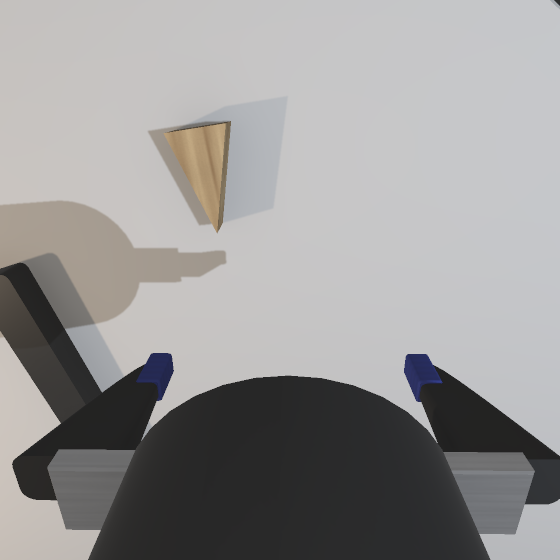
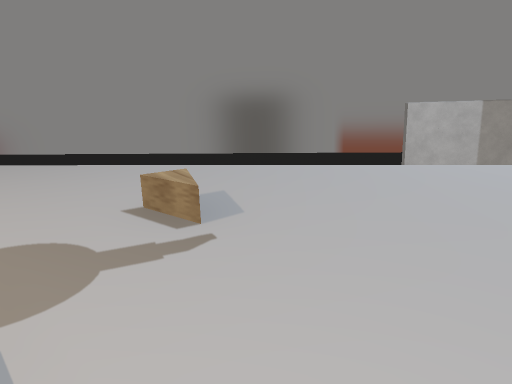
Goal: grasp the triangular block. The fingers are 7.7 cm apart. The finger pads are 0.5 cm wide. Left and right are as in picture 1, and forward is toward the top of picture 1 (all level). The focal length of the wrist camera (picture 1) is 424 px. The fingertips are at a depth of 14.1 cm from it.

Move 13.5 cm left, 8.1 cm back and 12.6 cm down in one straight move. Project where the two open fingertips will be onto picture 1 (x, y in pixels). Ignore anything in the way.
(36, 354) and (147, 354)

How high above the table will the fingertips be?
0.7 cm

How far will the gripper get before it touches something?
About 18.1 cm

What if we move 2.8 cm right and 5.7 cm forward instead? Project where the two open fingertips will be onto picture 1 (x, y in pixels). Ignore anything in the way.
(252, 192) and (529, 190)

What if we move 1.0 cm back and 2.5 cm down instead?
(191, 348) and (385, 348)

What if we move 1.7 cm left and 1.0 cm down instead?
(134, 345) and (349, 345)

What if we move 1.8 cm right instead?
(226, 363) and (459, 363)
